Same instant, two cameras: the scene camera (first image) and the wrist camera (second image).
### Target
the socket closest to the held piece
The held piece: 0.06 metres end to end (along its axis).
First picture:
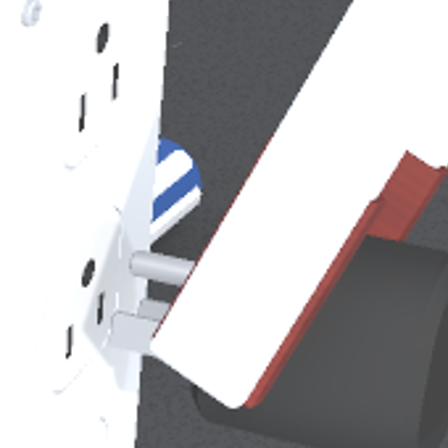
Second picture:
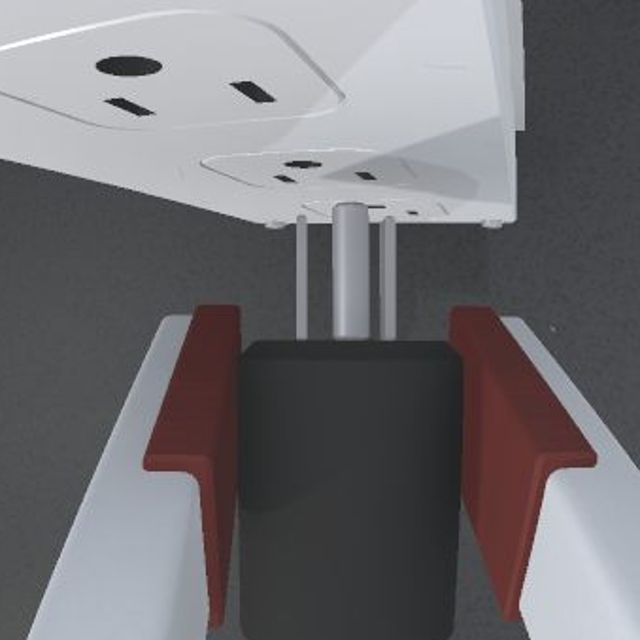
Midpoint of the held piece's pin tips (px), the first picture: (129, 293)
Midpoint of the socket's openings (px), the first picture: (86, 301)
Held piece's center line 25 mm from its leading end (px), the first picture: (258, 323)
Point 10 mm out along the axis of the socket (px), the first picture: (136, 316)
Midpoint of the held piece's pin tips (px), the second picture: (347, 212)
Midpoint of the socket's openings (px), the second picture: (315, 171)
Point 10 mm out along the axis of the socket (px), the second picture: (314, 240)
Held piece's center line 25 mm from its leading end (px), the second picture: (347, 390)
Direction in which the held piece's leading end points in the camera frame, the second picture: [0.00, -1.00, -0.06]
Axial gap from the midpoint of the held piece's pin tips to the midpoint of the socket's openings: 6.1 mm
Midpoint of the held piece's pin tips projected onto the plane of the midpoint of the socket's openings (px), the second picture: (347, 169)
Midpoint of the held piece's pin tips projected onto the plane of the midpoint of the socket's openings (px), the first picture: (98, 284)
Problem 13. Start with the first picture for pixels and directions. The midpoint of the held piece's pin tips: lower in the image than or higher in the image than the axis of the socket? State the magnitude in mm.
3.4 mm higher
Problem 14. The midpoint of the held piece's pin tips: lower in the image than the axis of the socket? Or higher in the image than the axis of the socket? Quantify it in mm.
3.4 mm higher
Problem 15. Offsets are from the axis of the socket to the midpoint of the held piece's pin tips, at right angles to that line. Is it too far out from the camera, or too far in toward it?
Too far out from the camera, 3.6 mm.
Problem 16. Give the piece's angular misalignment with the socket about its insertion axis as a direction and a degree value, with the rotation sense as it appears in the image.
clockwise 18 deg
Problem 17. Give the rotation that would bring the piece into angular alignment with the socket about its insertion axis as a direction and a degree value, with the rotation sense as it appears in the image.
anticlockwise 18 deg
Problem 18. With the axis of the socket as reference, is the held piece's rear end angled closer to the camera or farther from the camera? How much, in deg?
0 degrees
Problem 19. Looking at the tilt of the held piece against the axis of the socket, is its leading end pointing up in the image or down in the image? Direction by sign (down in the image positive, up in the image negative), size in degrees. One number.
3
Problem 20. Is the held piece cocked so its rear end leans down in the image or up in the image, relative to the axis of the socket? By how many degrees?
3 degrees up
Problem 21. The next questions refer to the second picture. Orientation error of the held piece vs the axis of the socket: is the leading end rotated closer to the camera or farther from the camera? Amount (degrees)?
3 degrees farther
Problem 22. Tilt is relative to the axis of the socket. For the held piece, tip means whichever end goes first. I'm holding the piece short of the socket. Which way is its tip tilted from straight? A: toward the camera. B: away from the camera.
B
